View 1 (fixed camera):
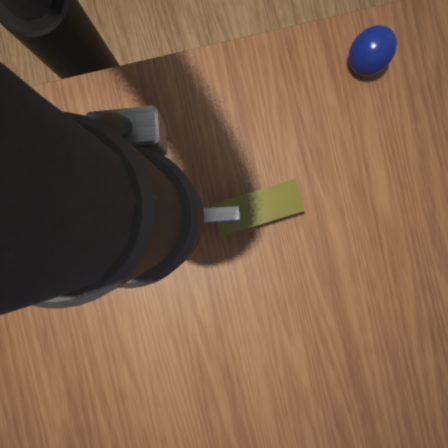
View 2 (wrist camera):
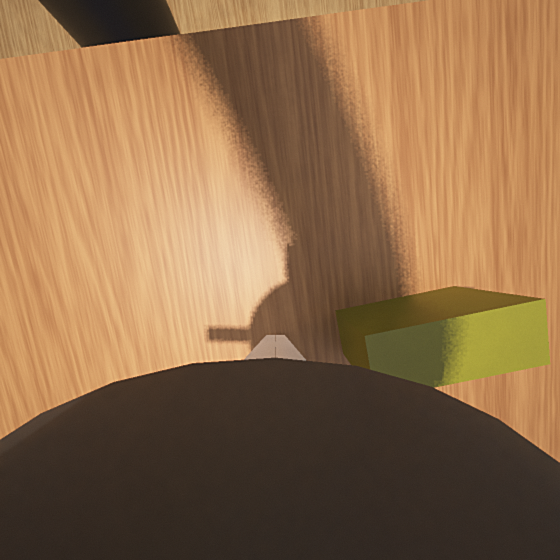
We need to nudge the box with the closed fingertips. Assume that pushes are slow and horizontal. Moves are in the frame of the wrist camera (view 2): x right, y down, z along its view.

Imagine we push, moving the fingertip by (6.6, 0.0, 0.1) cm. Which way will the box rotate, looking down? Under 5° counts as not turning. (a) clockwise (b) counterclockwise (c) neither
c

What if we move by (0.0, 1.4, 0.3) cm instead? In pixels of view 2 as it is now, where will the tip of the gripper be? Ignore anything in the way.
(275, 360)

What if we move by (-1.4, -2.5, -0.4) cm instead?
(251, 300)
